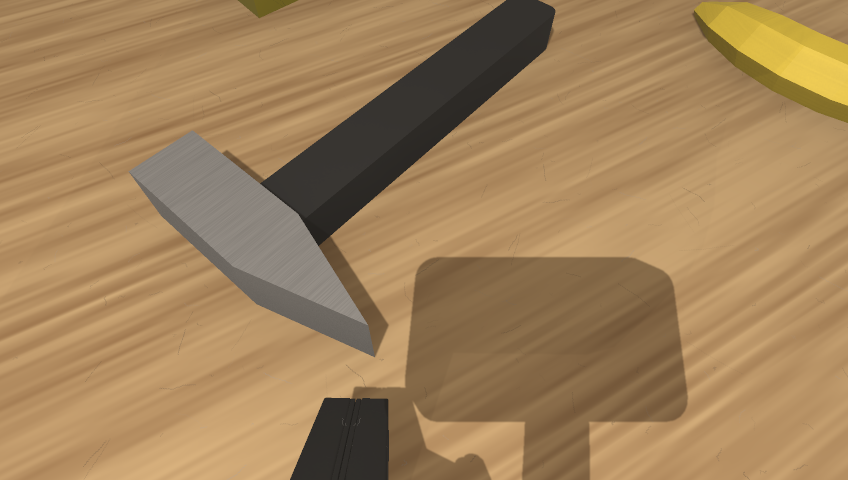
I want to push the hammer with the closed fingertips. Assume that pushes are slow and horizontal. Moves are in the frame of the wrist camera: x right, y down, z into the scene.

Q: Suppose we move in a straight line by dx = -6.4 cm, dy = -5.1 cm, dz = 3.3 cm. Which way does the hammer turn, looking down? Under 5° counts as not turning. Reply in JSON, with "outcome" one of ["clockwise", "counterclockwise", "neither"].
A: {"outcome": "neither"}
